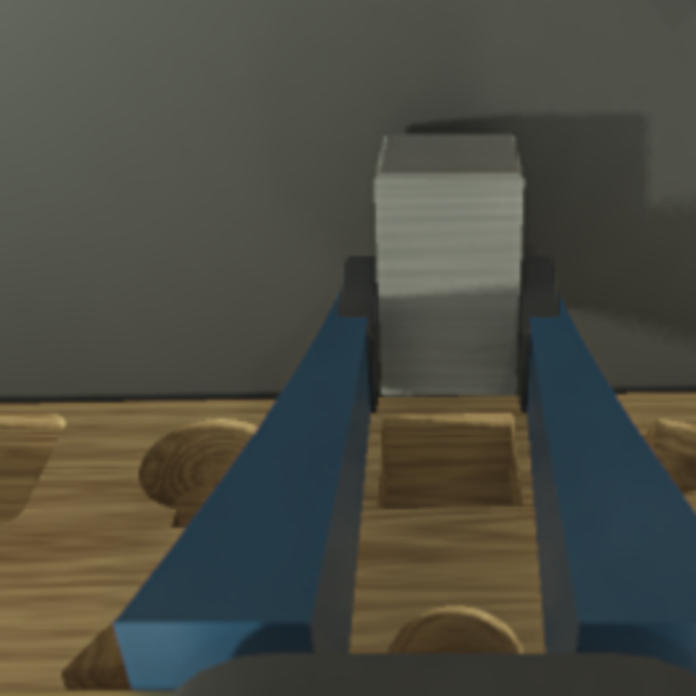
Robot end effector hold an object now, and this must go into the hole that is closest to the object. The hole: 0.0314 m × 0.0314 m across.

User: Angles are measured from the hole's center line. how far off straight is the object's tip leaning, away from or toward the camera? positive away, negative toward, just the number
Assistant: -7°
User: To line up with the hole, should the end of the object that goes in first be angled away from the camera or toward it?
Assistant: away
